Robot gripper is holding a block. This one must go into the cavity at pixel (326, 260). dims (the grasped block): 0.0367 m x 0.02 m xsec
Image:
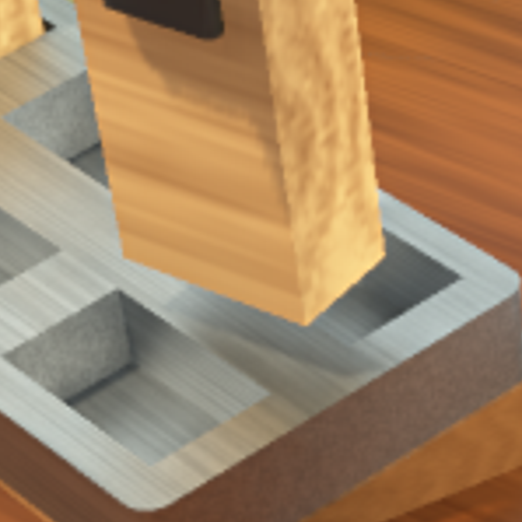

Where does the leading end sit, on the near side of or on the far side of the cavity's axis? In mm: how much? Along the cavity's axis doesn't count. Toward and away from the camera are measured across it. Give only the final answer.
Near side, 11 mm
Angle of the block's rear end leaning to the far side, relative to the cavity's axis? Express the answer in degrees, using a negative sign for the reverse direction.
0
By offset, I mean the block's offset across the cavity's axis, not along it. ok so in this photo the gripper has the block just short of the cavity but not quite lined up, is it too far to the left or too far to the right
too far to the left
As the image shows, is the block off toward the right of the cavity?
No
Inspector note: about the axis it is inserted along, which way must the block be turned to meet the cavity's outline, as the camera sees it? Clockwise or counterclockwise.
clockwise
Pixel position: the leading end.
(253, 257)
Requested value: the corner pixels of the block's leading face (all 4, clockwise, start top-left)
(123, 258), (203, 191), (385, 256), (306, 326)
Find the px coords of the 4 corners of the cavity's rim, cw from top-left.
(192, 244), (305, 179), (463, 277), (348, 347)
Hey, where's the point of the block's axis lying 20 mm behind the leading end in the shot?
(236, 148)
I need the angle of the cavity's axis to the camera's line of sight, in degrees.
55°
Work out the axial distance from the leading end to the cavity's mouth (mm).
11 mm
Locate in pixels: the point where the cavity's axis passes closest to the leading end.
(318, 204)
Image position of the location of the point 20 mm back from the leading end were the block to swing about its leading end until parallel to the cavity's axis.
(236, 148)
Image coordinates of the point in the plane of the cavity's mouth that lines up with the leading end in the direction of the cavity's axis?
(261, 314)
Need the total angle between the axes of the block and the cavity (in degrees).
0°
